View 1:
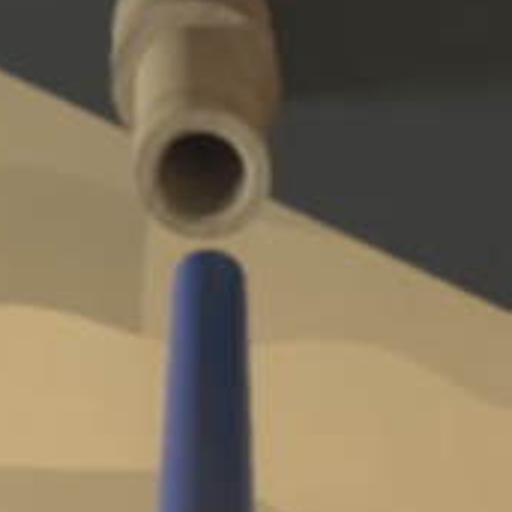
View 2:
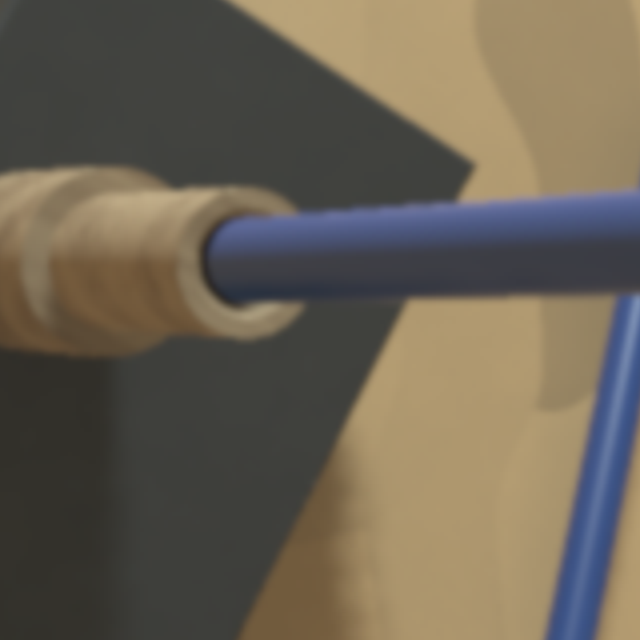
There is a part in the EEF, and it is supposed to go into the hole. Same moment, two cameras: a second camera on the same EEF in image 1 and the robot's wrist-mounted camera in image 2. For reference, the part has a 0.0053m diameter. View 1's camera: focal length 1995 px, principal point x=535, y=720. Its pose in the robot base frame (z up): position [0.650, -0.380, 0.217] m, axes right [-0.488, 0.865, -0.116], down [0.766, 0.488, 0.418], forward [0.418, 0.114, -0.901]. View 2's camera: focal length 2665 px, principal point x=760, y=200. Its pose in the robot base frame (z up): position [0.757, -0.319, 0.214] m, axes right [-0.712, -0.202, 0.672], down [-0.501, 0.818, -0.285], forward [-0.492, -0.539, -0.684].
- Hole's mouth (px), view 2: x=247, y=263
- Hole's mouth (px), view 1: x=202, y=176
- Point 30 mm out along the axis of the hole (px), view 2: x=467, y=265
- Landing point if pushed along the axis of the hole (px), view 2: x=183, y=260
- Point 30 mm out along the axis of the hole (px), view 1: x=213, y=332
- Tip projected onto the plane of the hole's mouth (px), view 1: x=206, y=235
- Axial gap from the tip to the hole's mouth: 10.1 mm
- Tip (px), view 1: x=209, y=284
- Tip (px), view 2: x=247, y=261
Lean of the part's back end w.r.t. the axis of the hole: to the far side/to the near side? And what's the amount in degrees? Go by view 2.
Far side, 3 degrees
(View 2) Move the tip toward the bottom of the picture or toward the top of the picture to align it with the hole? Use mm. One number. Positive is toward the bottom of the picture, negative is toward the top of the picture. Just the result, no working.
0.1
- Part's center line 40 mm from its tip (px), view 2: x=617, y=244
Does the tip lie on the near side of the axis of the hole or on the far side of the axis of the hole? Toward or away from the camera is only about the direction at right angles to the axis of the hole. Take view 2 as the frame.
Near side
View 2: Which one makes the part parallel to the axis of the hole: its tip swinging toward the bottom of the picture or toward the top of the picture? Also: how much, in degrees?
Up, 1 degree
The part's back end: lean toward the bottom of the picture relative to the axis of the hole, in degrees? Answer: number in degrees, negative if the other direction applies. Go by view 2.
-1
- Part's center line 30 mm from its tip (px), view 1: x=207, y=446
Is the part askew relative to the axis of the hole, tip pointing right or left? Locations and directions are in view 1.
Right
